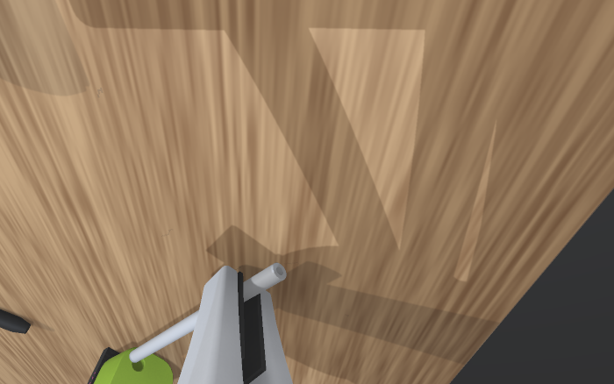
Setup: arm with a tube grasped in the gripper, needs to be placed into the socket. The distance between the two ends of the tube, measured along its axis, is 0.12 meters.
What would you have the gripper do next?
Swing the tube's tail end 2° down in the image and 2° away from the camera, pivoting on its tip. Move the tube 4.6 mm down in the image and 0.6 mm away from the camera. Then push it straight in.

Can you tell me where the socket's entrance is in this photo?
[138, 364]

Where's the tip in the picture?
[134, 356]

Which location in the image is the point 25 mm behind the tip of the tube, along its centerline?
[155, 344]

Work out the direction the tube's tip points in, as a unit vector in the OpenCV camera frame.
[-0.60, 0.48, 0.63]

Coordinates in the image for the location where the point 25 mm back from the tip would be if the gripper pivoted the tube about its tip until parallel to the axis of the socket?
[158, 345]

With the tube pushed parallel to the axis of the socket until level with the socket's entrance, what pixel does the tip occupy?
[134, 356]
